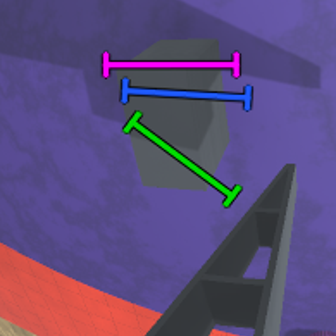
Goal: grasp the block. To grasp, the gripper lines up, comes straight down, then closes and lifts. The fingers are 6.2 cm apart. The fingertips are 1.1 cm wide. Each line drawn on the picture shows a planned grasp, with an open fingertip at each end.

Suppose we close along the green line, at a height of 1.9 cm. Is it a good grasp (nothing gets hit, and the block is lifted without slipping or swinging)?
No.
